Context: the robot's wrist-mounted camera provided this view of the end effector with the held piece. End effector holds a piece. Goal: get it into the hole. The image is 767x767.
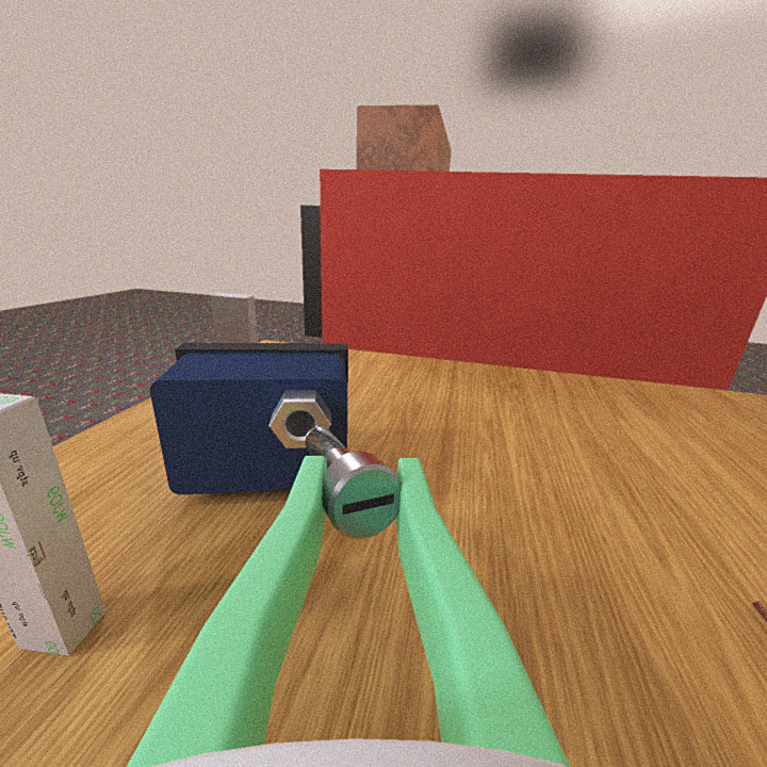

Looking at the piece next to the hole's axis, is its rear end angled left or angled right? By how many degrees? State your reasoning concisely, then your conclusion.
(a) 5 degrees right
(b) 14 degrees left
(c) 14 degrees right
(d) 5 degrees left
Tip at (318, 439)
50 mm back along its center line: (359, 491)
If it were straight, that would be at (314, 525)
The difference has a component of 41.0 px right
At about 3.35 px/mm, that's 41.0 / 3.35 = 12.2 mm
Its rear end leans asin(12.2 / 50) = 14° that way, so its tip points left
Final answer: c

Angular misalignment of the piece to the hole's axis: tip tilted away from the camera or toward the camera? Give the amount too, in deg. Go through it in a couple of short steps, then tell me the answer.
Tip at (318, 439)
50 mm back along its center line: (359, 491)
If it were straight, that would be at (314, 525)
The difference has a component of 29.0 px toward the camera
At about 2.71 px/mm, that's 29.0 / 2.71 = 10.7 mm
Its rear end leans asin(10.7 / 50) = 12° that way, so its tip points away from the camera
Final answer: Away, 12 degrees

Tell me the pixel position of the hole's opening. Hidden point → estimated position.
(300, 425)

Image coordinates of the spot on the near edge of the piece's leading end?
(318, 426)

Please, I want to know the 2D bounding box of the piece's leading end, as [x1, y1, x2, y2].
[304, 426, 331, 452]

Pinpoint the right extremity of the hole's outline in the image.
(315, 426)

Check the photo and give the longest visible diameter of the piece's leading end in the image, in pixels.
28 px

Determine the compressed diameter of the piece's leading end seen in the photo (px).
25 px

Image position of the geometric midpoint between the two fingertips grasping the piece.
(361, 482)

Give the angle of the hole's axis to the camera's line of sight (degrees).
29 degrees

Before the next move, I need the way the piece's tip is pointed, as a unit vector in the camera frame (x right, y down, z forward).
[-0.40, -0.18, 0.90]

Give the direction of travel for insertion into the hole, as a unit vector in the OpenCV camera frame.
[-0.13, -0.38, 0.92]

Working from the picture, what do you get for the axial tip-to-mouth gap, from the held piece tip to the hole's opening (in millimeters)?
12.6 mm
